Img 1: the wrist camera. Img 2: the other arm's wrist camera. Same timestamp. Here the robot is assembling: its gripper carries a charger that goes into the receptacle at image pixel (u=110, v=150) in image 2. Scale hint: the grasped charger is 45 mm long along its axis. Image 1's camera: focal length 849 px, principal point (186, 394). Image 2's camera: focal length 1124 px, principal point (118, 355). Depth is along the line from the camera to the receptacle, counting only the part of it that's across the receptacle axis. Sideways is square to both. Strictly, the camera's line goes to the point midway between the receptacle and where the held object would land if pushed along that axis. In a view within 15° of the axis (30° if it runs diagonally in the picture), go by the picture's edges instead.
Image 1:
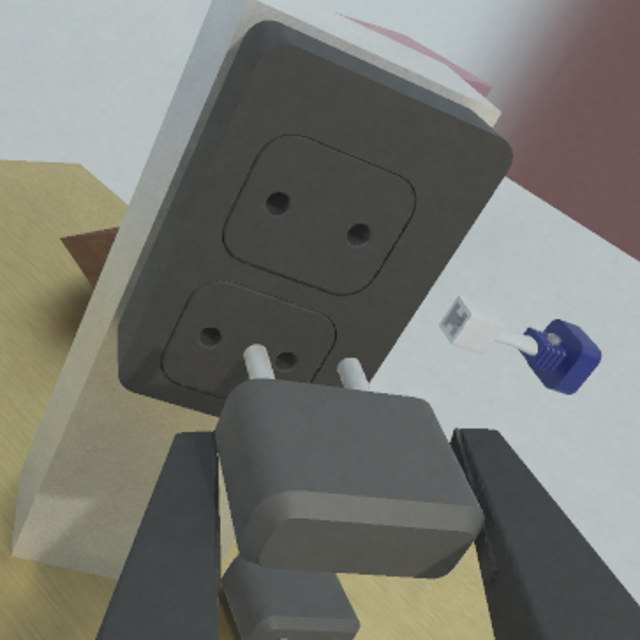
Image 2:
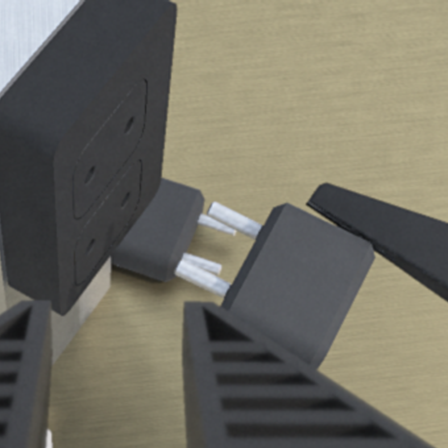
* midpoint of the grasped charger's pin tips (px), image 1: (301, 358)
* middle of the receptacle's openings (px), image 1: (319, 220)
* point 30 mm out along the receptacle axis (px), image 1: (354, 292)
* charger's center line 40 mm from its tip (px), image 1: (358, 523)
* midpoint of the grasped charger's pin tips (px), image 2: (193, 236)
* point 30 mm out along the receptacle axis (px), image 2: (210, 202)
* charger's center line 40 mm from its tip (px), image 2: (328, 304)
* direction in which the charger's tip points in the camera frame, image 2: [-0.88, -0.46, 0.12]
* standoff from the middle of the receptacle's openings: 27.1 mm
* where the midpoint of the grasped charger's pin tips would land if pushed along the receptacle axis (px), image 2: (107, 191)
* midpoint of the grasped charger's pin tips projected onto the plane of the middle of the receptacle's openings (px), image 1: (278, 288)
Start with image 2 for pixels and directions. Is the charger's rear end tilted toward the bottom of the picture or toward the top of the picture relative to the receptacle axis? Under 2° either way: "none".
none
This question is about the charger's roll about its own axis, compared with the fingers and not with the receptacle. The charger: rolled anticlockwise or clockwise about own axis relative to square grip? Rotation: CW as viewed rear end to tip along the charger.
clockwise
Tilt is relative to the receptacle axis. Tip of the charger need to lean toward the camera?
No
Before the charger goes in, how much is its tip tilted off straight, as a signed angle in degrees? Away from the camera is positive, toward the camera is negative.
-6.5°
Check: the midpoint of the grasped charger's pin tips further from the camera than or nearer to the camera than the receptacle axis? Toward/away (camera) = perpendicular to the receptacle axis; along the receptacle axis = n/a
further
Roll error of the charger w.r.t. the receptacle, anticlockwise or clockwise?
anticlockwise
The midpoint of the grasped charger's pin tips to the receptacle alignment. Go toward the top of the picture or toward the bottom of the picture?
up
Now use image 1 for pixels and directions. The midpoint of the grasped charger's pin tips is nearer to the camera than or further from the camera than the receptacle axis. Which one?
further
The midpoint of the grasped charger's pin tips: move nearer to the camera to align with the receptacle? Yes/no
yes
